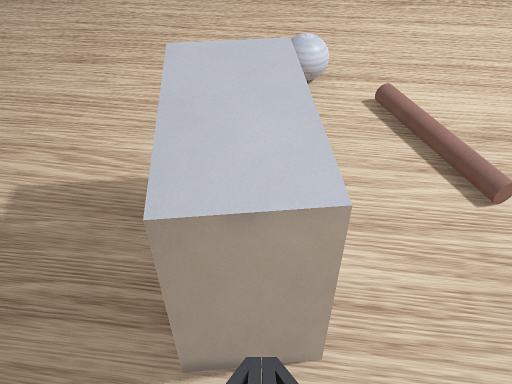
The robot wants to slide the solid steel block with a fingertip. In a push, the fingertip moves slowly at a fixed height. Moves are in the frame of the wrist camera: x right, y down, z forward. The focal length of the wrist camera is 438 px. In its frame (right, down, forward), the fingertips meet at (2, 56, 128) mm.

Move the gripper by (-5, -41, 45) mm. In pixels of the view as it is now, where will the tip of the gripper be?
(247, 227)

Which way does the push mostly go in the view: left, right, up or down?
up

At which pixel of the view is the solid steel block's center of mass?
(240, 193)

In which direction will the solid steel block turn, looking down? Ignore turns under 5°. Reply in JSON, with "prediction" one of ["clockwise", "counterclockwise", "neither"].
{"prediction": "neither"}

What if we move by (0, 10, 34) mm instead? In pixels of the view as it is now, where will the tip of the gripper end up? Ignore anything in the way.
(260, 368)

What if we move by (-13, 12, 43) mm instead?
(226, 364)

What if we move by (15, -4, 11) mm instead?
(308, 354)

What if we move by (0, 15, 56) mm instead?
(261, 359)

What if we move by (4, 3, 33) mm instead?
(270, 349)
